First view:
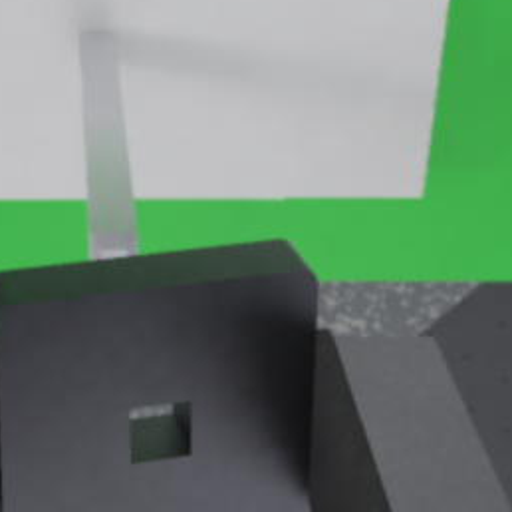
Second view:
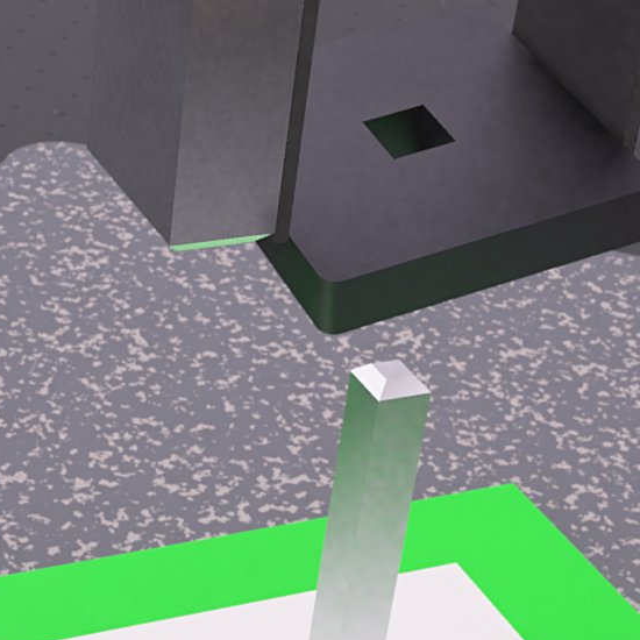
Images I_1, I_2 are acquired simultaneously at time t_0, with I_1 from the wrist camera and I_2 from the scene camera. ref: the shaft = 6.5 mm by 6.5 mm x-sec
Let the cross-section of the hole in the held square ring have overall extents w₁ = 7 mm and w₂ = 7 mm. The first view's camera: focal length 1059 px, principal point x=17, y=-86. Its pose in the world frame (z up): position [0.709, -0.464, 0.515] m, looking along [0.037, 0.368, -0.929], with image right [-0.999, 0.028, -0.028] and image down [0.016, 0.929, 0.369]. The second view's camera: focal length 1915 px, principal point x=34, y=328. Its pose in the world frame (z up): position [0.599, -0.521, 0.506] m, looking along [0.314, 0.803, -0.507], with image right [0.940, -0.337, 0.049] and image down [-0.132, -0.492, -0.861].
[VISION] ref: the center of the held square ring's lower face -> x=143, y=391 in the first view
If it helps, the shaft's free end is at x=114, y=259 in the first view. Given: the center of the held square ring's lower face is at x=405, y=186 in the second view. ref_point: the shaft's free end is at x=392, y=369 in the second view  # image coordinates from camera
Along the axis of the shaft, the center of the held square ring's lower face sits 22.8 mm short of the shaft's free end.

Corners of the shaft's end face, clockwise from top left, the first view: x=101, y=249, x=127, y=249, x=127, y=270, x=101, y=270
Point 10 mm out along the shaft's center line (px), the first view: x=118, y=312
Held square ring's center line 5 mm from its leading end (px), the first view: x=155, y=420
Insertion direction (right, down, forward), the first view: [0.03, -0.37, 0.93]
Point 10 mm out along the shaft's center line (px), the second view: x=405, y=290
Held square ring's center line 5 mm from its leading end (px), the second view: x=407, y=147
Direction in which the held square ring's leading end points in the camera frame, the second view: [0.08, 0.74, 0.67]
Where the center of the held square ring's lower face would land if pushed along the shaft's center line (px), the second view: x=374, y=371
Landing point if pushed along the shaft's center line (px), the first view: x=130, y=260
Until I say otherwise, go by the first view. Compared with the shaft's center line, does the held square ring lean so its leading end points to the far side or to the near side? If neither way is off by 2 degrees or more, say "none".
Far side
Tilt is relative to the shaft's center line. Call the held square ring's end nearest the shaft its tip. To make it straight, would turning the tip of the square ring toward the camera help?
Yes
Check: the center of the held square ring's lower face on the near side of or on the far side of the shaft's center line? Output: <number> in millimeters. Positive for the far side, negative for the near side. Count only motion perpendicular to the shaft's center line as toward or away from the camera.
0
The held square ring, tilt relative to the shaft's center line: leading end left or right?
Left
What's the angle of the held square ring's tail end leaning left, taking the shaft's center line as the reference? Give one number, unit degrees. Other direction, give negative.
-11
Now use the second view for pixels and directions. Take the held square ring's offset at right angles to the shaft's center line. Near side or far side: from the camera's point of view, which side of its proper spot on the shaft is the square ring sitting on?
Near side
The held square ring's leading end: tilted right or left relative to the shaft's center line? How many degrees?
Right, 4 degrees
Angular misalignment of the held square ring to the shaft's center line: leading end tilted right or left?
Right
